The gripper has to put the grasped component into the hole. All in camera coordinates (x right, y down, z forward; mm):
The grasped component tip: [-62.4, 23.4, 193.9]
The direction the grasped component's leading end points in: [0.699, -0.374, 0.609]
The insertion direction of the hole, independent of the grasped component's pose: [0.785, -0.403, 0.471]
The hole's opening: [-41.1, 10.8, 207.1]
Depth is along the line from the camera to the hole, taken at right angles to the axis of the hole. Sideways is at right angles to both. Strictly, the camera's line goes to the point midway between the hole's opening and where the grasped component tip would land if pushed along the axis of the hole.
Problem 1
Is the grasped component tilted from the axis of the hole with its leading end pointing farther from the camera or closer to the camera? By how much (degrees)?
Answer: farther, 9°
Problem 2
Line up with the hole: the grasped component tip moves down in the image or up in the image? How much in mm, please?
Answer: up, 2 mm
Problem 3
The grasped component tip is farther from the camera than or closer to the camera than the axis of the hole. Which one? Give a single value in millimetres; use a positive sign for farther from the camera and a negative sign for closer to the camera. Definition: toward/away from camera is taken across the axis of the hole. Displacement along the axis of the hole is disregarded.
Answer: 0
